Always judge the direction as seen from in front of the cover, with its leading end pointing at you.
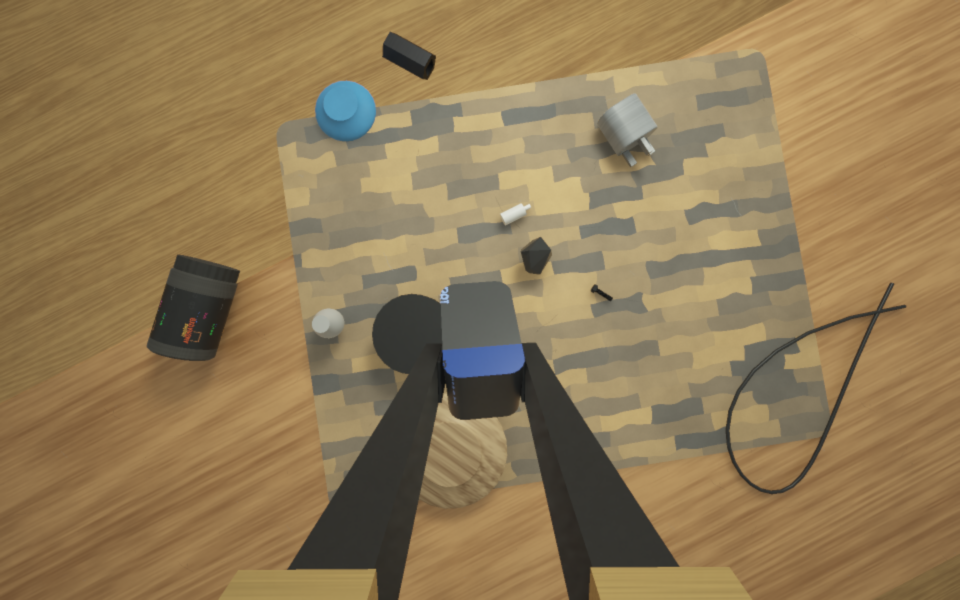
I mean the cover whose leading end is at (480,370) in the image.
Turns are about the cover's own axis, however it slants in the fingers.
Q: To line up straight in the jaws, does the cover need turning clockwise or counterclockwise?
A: counterclockwise
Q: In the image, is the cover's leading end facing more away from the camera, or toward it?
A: away
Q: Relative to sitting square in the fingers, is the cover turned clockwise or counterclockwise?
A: clockwise
